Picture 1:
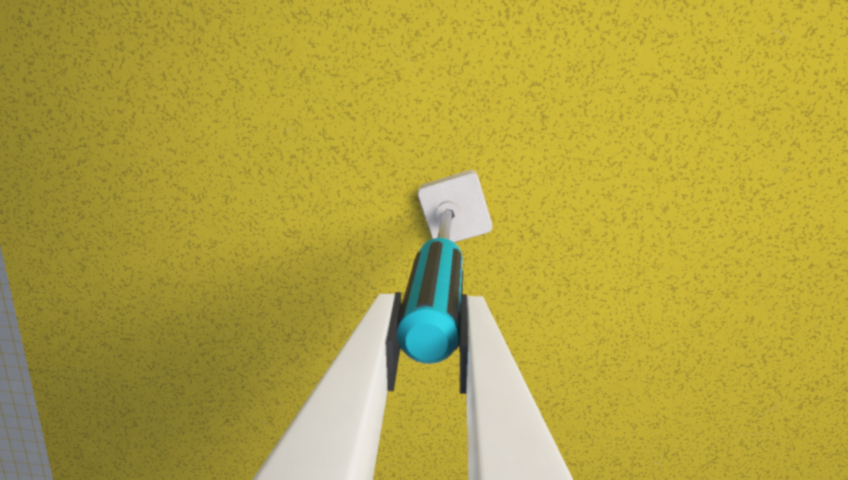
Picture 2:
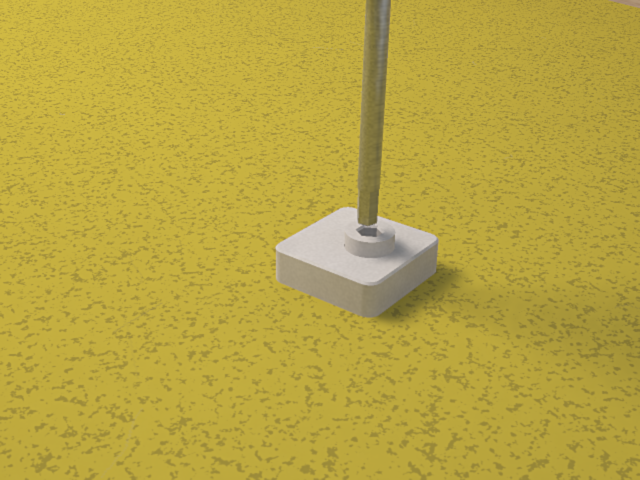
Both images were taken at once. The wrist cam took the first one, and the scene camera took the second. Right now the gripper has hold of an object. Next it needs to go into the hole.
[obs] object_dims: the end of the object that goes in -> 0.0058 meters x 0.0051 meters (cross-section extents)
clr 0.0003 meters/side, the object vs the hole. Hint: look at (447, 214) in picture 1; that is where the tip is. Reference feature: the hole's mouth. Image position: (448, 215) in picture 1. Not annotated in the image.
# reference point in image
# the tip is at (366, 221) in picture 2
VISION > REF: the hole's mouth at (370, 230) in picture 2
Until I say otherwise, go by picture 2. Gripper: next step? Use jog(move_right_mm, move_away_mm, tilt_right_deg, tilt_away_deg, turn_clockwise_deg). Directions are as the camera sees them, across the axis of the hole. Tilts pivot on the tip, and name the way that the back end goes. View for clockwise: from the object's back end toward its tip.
jog(0.9, 1.3, 0, 1, -18)
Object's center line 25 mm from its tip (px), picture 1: (444, 229)
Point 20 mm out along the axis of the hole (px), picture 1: (447, 227)
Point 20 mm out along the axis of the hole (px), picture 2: (373, 161)
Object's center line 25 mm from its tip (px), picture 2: (371, 133)
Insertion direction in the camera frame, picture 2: [-0.01, 0.88, 0.47]
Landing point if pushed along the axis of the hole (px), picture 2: (366, 232)
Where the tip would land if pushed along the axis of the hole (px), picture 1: (447, 212)
